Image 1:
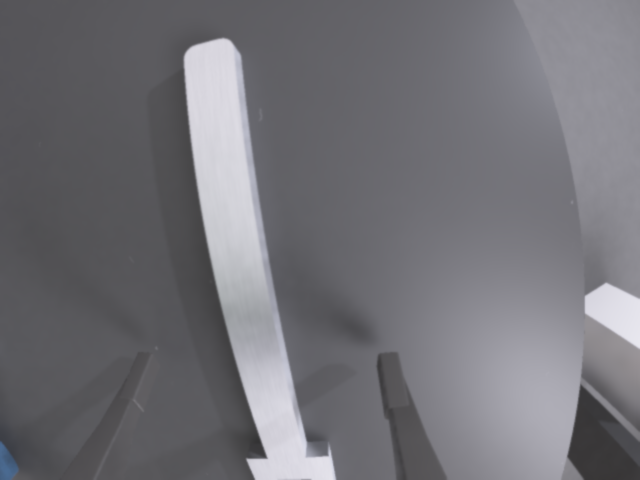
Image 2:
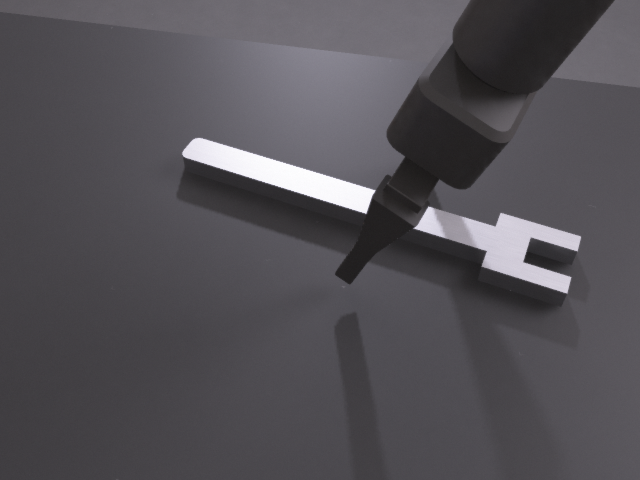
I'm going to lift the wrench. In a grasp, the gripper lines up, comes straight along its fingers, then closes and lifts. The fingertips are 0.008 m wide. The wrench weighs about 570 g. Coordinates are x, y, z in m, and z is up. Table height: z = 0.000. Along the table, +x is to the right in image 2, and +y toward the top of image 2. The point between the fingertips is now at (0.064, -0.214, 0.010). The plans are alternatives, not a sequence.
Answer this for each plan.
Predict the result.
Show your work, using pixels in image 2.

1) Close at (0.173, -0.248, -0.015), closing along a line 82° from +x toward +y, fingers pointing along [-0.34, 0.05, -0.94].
Open fingertips: (577, 355) and (560, 219)
Their height above the table: -0.015 m
Way in: a finger hits the table at (604, 345).
Answer: A finger hits the table on the way in.

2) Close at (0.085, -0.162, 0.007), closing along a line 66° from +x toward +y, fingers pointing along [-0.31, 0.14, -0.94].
Open fingertips: (385, 209) and (438, 112)
Their height above the table: 0.007 m
Way in: a finger hits the wrench at (395, 209).
Answer: A finger hits the wrench on the way in.

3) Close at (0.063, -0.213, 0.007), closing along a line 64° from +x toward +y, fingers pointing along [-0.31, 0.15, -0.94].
Open fingertips: (349, 272) and (415, 161)
Their height above the table: 0.007 m
Way in: clear.
The fingers overlap it by 0.007 m from their tips.
Width at the pads: 0.020 m
Once gripped, the pads press on it head-on.
Weight: about 570 g
Center of mass: (384, 213)
The pads can hold that.
Answer: It's held firmly, and lifts cleanly.

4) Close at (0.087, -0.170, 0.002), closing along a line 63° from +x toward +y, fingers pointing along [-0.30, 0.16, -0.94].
Open fingertips: (384, 223) and (444, 126)
Their height above the table: 0.002 m
Way in: a finger hits the wrench at (394, 223).
Answer: A finger hits the wrench on the way in.

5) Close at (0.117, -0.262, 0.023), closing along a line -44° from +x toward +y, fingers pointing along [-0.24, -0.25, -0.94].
Open fingertips: (415, 210) and (574, 312)
Their height above the table: 0.023 m
Way in: clear.
Between the pads: nothing. They close 0.010 m short of it.
Answer: The fingers miss it, and close on air.
